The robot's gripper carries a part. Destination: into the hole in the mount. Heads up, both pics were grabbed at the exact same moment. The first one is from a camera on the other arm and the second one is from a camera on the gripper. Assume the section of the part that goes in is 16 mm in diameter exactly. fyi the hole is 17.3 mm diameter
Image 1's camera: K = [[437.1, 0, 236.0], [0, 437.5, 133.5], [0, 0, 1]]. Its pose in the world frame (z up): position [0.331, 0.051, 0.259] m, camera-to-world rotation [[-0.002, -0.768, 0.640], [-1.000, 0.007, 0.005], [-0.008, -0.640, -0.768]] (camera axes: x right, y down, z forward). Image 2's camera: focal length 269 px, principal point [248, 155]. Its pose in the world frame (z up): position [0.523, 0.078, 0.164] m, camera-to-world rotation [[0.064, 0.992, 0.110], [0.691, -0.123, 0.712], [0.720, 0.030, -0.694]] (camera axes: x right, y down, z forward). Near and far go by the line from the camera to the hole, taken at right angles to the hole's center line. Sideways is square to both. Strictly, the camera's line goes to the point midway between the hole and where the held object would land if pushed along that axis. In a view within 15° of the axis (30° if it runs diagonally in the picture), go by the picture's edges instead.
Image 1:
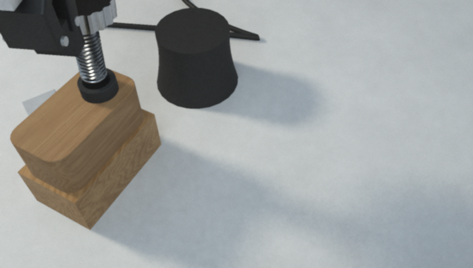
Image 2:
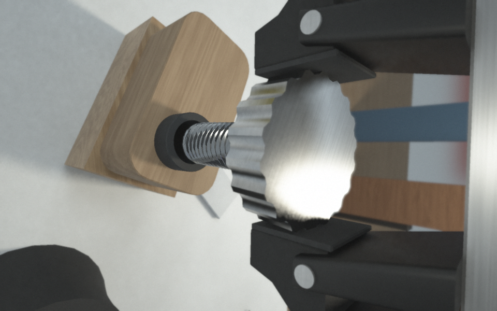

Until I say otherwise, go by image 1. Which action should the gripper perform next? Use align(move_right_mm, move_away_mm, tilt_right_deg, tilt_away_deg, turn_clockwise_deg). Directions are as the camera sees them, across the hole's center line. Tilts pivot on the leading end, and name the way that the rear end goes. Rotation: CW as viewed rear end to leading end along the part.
align(0.5, -0.7, -5, 0, 0)
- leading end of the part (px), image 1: [93, 75]
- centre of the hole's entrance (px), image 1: [96, 79]
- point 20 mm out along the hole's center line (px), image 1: [87, 54]
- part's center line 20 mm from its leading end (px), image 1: [87, 48]
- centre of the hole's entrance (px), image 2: [193, 142]
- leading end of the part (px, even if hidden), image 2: [200, 143]
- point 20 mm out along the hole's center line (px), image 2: [227, 141]
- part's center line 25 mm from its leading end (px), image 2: [242, 146]
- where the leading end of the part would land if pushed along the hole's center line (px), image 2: [195, 143]
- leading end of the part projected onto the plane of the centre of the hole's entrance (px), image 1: [95, 79]
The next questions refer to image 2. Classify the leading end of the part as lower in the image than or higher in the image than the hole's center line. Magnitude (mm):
0.4 mm lower
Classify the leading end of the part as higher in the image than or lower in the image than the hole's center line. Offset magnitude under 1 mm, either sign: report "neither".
neither
